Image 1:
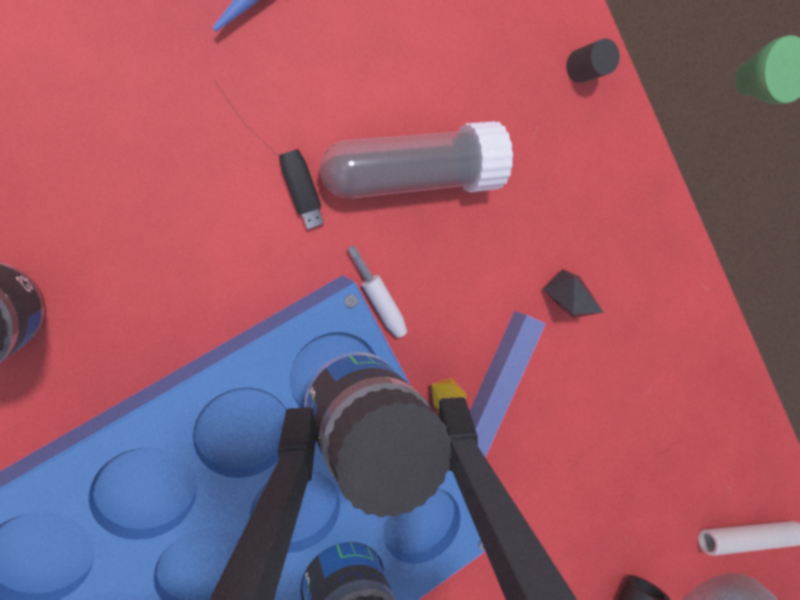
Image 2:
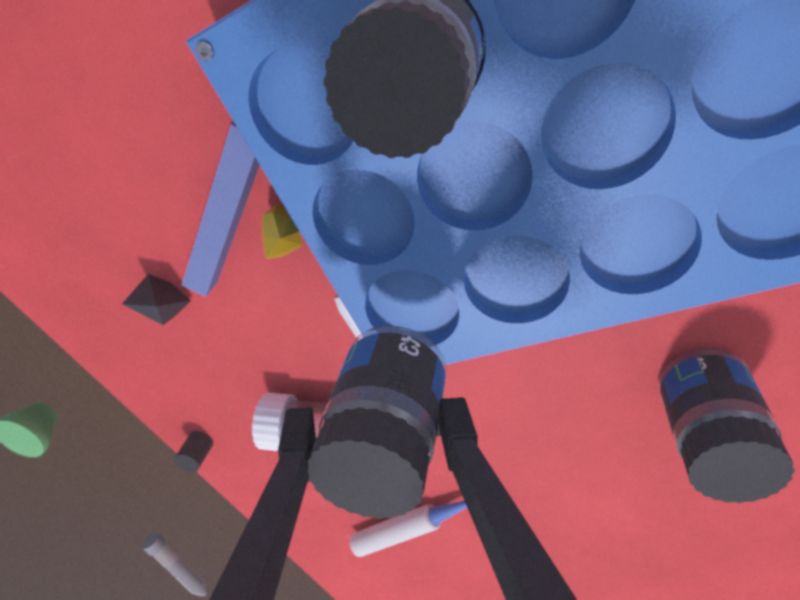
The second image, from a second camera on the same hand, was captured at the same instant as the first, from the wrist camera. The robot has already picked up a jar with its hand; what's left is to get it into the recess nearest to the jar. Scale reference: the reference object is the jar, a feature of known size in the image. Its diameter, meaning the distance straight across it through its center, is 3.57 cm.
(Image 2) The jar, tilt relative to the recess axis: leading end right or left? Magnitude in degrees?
0°
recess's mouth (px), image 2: [411, 311]
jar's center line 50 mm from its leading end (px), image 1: [394, 459]
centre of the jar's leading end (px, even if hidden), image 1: [352, 398]
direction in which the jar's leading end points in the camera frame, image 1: [-0.31, -0.16, 0.94]
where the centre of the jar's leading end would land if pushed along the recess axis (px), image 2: [411, 313]
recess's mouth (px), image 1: [335, 376]
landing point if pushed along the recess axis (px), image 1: [335, 373]
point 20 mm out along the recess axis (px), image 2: [402, 342]
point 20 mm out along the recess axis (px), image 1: [346, 392]
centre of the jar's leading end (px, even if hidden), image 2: [397, 362]
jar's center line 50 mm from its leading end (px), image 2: [365, 478]
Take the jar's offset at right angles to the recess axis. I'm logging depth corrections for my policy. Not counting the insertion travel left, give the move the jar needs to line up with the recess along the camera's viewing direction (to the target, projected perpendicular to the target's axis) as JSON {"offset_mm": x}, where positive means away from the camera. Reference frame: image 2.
{"offset_mm": -1}
